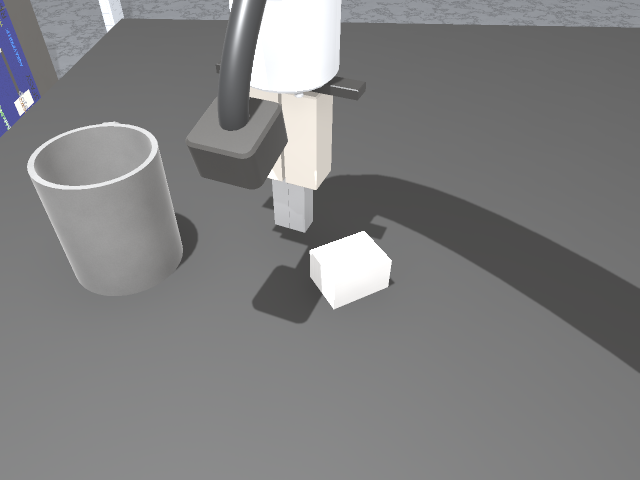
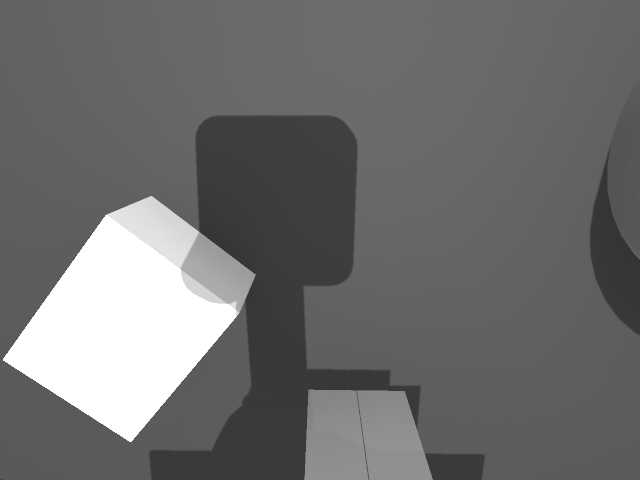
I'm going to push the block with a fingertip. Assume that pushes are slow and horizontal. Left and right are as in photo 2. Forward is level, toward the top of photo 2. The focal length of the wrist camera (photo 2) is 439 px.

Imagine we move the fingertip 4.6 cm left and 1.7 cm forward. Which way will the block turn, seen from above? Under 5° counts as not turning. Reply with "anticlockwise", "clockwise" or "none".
clockwise
